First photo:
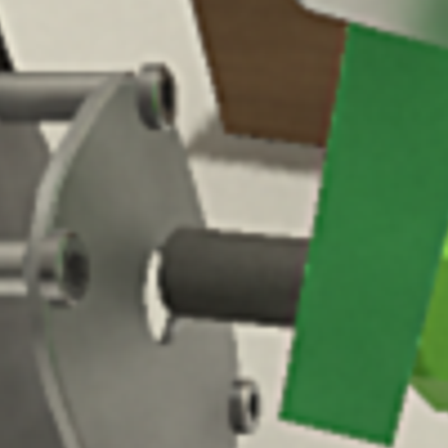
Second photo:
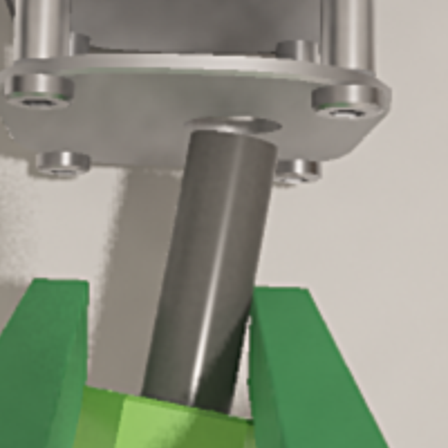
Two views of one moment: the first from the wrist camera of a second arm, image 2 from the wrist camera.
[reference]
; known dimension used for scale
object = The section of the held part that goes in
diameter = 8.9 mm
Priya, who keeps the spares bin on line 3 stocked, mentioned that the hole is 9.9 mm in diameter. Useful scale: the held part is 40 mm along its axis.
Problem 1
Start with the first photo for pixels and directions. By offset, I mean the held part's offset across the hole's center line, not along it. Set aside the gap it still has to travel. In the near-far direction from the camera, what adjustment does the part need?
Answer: Move it farther from the camera.
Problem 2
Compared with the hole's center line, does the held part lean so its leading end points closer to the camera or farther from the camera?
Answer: farther
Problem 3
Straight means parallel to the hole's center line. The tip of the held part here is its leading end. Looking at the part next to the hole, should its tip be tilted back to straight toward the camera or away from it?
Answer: Its tip should be tilted back toward the camera.
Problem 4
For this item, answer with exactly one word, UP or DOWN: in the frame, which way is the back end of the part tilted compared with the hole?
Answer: DOWN
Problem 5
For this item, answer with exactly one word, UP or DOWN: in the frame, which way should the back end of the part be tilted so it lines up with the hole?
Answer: UP
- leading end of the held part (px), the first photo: [180, 272]
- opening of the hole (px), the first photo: [165, 296]
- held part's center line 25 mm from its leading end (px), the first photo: [422, 296]
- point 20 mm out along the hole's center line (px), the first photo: [364, 296]
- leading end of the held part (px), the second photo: [234, 141]
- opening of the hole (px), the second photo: [232, 125]
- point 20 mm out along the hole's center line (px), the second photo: [228, 324]
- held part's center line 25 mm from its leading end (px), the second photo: [187, 393]
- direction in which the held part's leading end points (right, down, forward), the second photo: [0.20, -0.97, 0.16]
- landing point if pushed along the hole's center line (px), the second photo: [235, 120]
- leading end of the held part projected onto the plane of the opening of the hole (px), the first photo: [158, 272]
